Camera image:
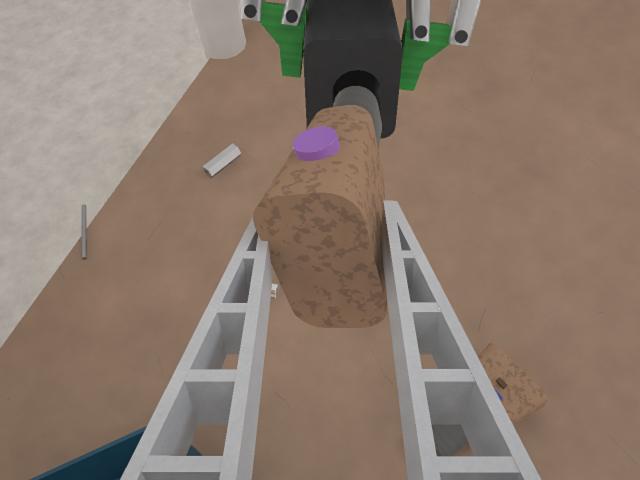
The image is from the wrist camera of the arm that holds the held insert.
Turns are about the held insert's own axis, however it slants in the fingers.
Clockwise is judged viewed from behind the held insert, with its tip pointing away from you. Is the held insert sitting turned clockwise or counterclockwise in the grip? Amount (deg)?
13 deg counterclockwise

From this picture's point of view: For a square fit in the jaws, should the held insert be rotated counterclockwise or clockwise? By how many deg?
13 deg clockwise

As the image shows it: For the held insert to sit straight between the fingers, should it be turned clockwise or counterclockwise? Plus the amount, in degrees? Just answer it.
13 deg clockwise

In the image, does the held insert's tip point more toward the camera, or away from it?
Away

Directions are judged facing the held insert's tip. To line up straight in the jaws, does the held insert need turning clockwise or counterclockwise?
Counterclockwise
